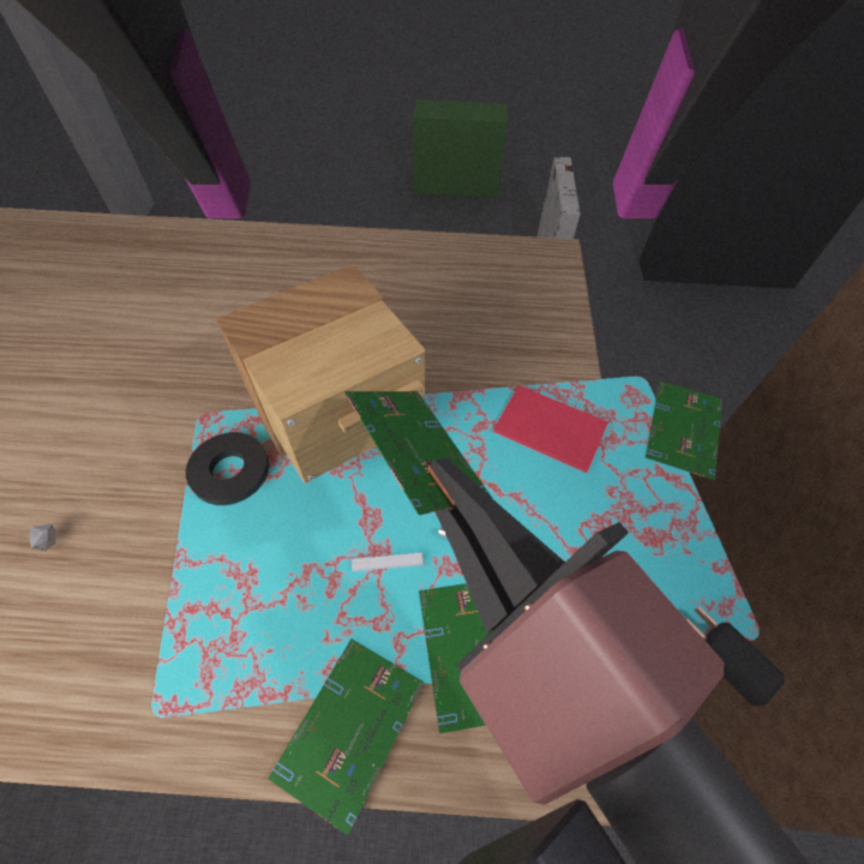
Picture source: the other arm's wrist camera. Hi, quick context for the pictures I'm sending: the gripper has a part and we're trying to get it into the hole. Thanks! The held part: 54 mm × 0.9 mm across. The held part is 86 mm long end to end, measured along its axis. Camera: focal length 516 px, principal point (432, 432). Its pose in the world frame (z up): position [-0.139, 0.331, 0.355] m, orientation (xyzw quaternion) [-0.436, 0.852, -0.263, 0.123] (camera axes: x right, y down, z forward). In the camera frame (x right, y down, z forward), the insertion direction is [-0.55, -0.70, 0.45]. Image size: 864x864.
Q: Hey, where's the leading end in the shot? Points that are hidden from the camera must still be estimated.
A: (382, 391)
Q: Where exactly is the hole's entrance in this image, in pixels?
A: (385, 409)
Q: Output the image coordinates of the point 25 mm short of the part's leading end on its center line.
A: (402, 421)
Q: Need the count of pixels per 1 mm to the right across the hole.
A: 1.6
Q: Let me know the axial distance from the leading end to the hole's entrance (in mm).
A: 4
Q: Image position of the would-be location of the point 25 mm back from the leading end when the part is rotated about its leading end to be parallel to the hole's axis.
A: (405, 420)
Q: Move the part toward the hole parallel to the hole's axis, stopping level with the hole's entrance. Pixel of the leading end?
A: (379, 386)
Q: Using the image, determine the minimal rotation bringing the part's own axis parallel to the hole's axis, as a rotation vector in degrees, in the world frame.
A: [0, 0, 4]
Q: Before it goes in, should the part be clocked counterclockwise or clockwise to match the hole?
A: counterclockwise
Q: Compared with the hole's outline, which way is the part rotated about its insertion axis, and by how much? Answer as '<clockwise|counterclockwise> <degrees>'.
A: clockwise 31
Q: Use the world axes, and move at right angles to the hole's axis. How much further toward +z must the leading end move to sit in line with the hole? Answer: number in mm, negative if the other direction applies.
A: -26
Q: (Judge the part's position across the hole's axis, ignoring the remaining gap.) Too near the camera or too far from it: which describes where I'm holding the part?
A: Too near the camera.
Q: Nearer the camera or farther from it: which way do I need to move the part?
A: Farther from it.
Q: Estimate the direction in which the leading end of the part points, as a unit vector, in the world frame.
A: [0.99, -0.11, 0.00]
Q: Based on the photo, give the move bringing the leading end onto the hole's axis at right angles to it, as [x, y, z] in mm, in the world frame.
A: [-0.1, -3.0, -25.9]
